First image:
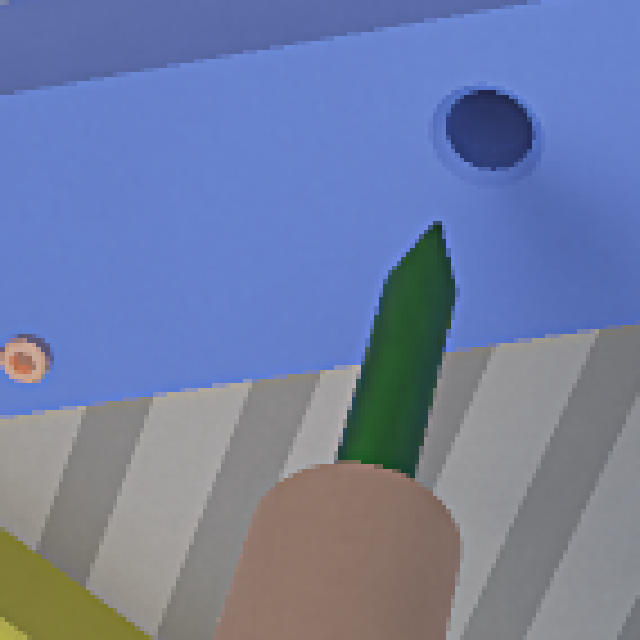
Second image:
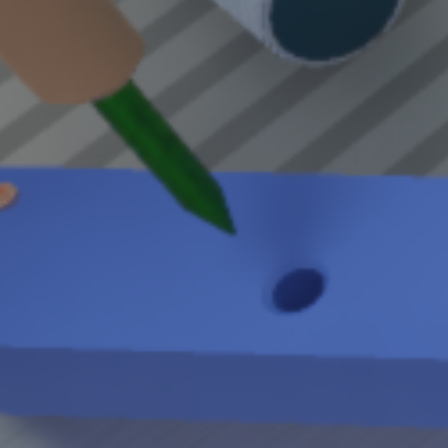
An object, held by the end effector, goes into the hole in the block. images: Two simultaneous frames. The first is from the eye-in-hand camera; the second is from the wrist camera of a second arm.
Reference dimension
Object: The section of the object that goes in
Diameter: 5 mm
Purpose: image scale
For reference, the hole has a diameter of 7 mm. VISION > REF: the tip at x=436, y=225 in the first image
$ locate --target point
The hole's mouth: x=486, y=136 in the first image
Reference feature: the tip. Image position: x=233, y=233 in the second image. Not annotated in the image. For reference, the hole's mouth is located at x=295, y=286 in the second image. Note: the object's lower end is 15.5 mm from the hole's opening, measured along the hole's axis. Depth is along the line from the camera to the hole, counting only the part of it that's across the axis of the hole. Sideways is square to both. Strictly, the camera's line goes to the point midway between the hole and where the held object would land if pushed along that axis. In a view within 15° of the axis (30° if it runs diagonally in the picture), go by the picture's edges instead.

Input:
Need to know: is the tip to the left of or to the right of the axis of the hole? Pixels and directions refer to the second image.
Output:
left

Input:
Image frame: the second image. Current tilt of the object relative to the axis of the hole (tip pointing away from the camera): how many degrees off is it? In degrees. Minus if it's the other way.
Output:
-7

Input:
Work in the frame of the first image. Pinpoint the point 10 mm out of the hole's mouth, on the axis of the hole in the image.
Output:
x=455, y=199

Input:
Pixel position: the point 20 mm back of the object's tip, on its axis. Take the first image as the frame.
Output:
x=389, y=412

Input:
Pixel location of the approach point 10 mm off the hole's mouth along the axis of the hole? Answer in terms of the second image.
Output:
x=258, y=249

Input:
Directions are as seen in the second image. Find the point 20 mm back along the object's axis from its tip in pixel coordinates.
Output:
x=145, y=131

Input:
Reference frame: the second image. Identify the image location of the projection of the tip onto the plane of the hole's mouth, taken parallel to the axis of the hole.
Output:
x=291, y=292

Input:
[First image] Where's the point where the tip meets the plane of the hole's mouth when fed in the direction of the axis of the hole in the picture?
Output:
x=486, y=125
